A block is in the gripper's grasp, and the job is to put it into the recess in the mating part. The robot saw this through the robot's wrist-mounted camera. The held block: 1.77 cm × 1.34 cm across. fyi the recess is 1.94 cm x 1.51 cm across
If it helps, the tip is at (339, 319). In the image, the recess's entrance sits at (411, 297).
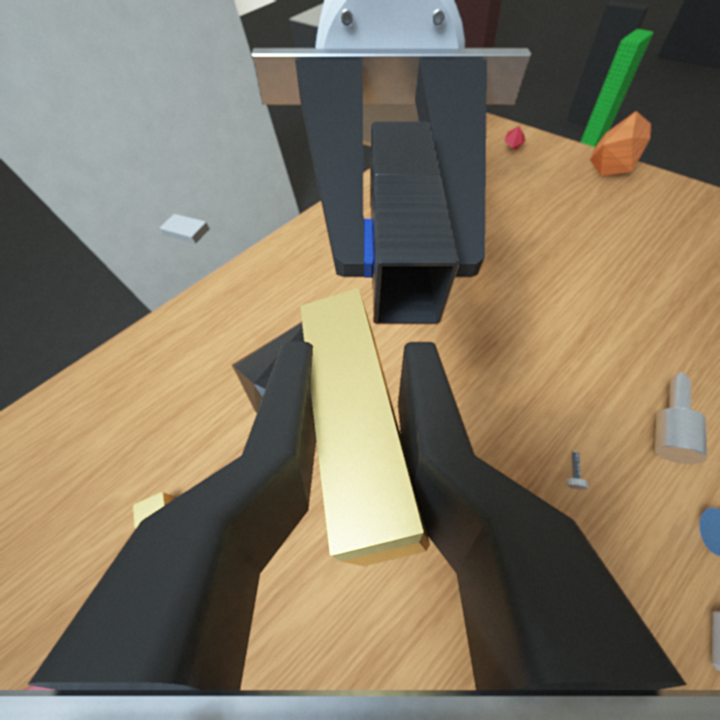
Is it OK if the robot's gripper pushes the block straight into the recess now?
No. Tilt the block's back end 11 degrees left and 3 degrees away from the camera, pivoting on its tip. Turn it 13 degrees clockwise, as seen from its back end. Shift the block 17 mm right and 4 mm towards the camera. Then guide it straight in.

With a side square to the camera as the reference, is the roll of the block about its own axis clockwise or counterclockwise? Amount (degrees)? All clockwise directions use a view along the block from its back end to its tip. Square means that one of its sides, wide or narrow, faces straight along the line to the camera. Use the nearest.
Counterclockwise, 8 degrees

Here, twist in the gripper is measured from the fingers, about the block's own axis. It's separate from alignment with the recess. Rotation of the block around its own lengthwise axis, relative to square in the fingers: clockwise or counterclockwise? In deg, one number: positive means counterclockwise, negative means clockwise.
13

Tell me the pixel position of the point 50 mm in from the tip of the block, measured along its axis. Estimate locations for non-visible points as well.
(386, 549)

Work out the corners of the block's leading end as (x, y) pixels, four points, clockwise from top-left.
(305, 304), (354, 289), (369, 331), (326, 344)

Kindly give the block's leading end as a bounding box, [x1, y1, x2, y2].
[305, 289, 369, 344]

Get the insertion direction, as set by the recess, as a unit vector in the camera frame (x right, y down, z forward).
[0.00, -0.85, 0.52]

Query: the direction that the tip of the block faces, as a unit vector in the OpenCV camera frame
[-0.18, -0.80, 0.57]

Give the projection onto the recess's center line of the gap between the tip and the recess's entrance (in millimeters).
3 mm

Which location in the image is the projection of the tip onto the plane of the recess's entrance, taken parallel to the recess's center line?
(339, 309)

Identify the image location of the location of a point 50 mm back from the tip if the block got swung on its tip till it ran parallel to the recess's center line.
(330, 557)
